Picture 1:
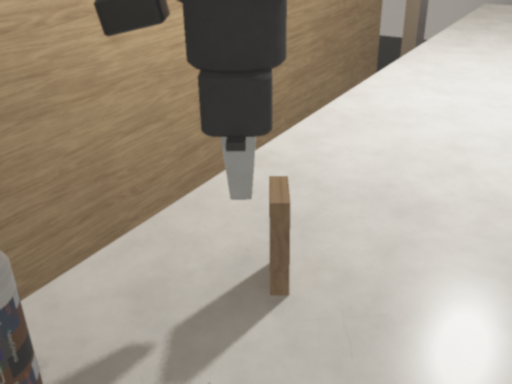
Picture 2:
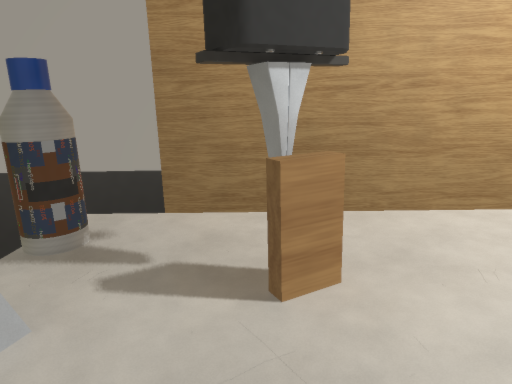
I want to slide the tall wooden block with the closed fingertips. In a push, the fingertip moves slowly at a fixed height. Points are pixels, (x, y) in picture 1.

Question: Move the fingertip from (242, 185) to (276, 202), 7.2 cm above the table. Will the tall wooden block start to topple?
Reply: Yes.
